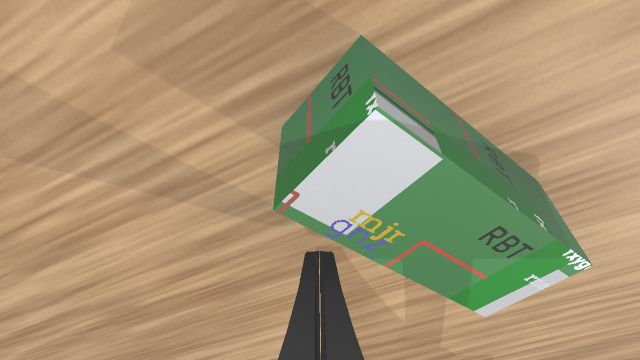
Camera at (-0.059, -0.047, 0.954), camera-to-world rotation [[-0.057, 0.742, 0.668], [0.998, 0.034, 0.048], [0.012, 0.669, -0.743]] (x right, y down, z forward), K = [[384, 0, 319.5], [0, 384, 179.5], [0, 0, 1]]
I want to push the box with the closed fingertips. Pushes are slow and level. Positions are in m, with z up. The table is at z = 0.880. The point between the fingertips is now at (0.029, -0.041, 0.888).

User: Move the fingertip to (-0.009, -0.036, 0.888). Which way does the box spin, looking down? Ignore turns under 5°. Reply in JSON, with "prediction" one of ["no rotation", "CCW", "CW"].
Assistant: {"prediction": "CW"}
